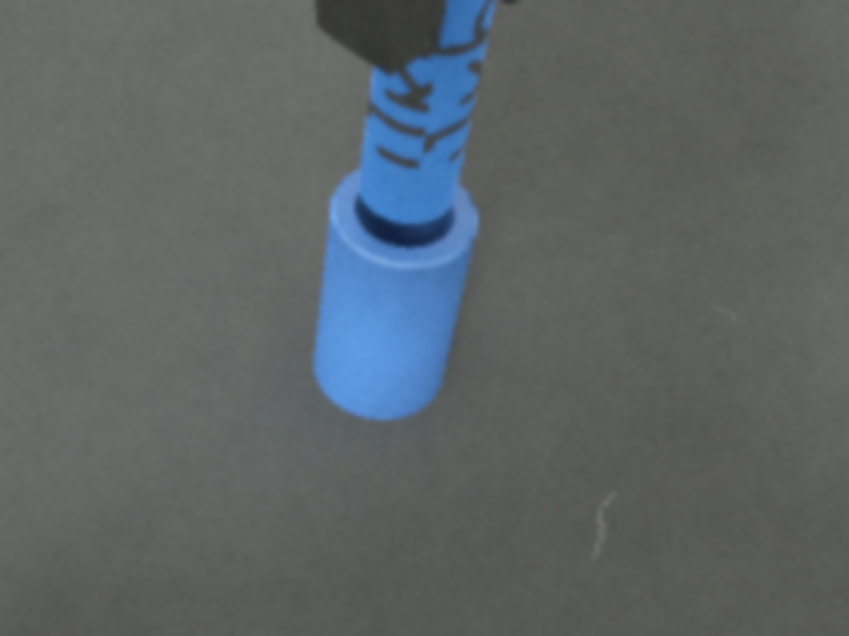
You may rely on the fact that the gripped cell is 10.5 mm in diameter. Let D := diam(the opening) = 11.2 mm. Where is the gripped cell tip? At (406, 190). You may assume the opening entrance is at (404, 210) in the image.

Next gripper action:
It's lined up and straight, so push it straight in.
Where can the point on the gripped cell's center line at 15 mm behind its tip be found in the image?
(424, 84)
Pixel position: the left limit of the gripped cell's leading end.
(360, 182)
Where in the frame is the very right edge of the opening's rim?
(455, 219)
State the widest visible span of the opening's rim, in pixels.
101 px
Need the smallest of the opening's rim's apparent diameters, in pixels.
72 px
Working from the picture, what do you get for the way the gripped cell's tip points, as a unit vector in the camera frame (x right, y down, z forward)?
[-0.11, 0.69, 0.71]
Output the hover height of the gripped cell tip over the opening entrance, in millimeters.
3.0 mm
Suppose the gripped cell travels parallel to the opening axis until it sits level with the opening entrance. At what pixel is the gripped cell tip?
(403, 209)
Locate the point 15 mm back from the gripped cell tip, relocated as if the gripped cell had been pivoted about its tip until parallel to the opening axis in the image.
(424, 84)
